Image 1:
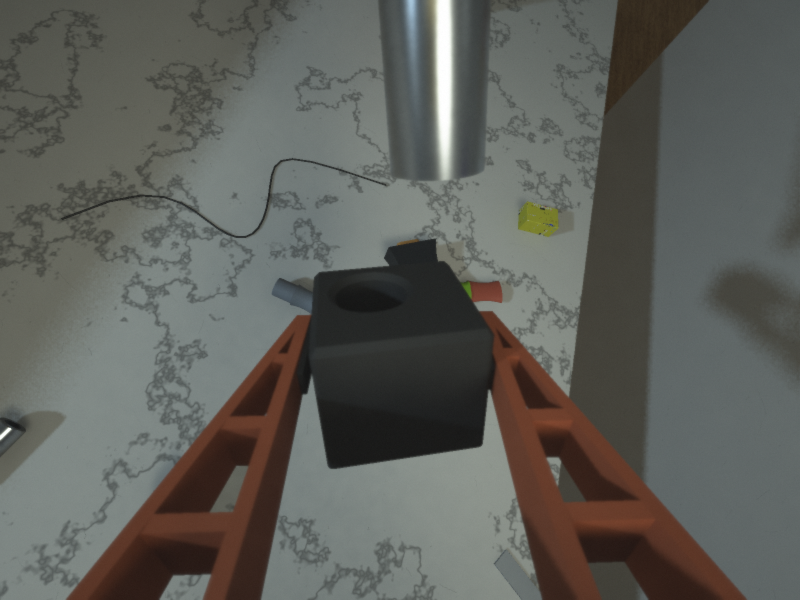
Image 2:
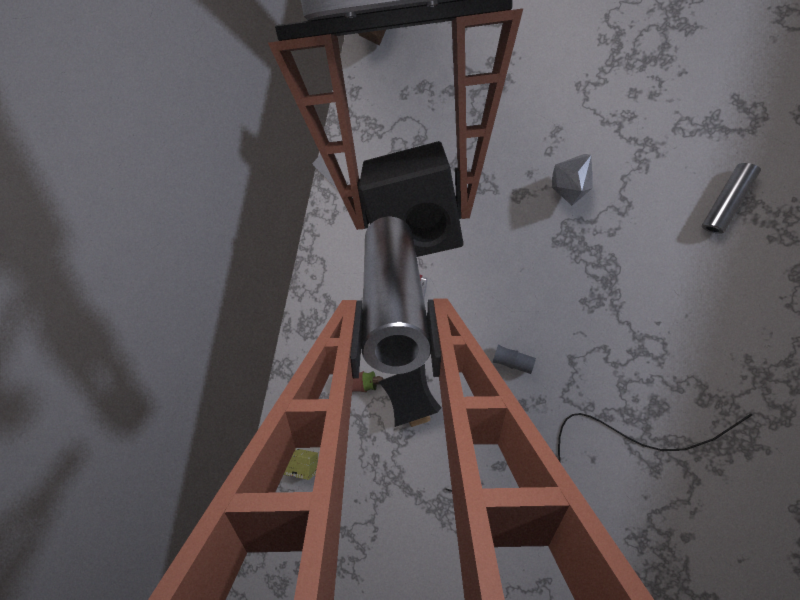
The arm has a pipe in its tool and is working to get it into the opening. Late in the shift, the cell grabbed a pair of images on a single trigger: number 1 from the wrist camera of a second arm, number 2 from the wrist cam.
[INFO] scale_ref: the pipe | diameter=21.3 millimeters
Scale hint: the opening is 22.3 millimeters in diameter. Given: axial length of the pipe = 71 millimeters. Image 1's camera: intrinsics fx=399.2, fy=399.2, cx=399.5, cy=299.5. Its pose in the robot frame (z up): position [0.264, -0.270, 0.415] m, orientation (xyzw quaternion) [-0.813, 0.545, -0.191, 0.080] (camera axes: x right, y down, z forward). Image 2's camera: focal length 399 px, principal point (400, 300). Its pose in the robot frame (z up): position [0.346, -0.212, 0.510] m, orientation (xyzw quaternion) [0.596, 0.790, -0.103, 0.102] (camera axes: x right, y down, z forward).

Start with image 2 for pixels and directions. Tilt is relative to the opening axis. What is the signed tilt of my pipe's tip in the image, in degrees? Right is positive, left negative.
-2°
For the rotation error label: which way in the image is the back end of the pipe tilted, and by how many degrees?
Right, 2°
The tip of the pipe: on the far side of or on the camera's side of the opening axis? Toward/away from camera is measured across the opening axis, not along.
Camera's side
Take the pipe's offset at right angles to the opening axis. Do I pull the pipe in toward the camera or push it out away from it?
Push it out away from the camera, 14.5 mm.
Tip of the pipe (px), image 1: (437, 169)
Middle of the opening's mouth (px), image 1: (370, 290)
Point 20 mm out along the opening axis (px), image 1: (366, 228)
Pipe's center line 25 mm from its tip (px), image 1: (434, 39)
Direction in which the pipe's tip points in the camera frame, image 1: [0.06, 0.87, 0.49]
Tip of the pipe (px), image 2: (388, 238)
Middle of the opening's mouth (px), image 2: (426, 225)
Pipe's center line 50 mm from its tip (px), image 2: (393, 308)
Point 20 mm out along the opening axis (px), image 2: (429, 243)
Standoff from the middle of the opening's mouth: 38.3 mm
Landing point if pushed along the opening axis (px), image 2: (389, 203)
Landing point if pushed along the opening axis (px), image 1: (434, 313)
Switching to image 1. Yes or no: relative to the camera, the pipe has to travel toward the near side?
No
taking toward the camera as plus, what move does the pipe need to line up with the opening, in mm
-14.7 mm
